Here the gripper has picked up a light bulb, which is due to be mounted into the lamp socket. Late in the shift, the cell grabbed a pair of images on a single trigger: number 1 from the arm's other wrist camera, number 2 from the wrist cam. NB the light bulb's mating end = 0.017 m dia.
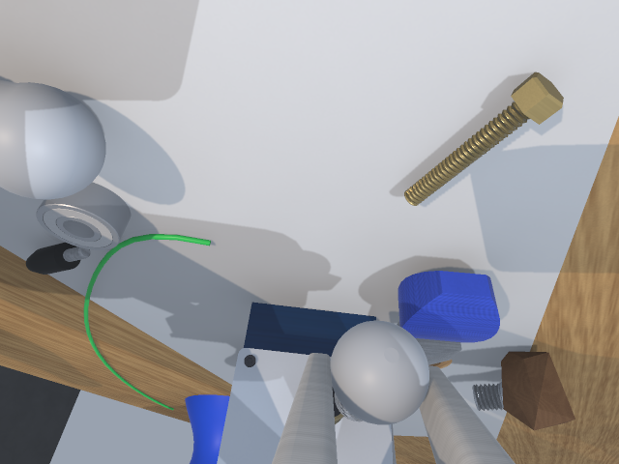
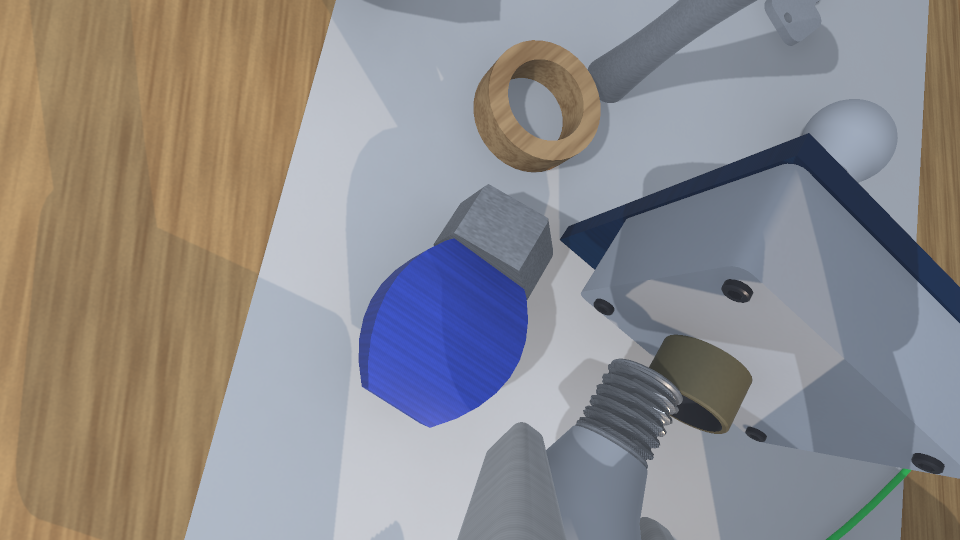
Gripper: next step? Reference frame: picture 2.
Move the light bulb 8.9 mm right and 6.8 mm away from the camera. Then push it straight in.
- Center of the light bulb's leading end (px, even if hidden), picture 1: (355, 397)
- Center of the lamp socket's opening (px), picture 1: (326, 392)
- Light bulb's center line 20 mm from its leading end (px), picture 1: (367, 383)
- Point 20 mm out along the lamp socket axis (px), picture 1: (333, 378)
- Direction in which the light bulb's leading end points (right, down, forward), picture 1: [-0.09, 0.58, 0.81]
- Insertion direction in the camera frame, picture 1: [-0.09, 0.58, 0.81]
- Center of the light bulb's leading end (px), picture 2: (647, 379)
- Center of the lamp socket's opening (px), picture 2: (681, 408)
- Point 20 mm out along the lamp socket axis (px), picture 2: (639, 490)
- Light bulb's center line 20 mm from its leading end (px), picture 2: (601, 462)
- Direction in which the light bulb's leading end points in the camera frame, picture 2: [0.54, -0.78, 0.31]
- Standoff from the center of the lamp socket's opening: 0.2 mm
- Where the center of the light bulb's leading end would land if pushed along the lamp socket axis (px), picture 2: (647, 379)
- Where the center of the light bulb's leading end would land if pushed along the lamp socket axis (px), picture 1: (355, 397)

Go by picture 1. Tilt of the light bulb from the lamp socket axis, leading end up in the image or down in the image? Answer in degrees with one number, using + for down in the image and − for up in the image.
0

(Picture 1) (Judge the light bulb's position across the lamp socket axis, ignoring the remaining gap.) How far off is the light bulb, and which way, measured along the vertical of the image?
1.5 mm toward the bottom

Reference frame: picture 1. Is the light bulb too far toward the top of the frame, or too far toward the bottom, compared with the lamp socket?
Too far toward the bottom
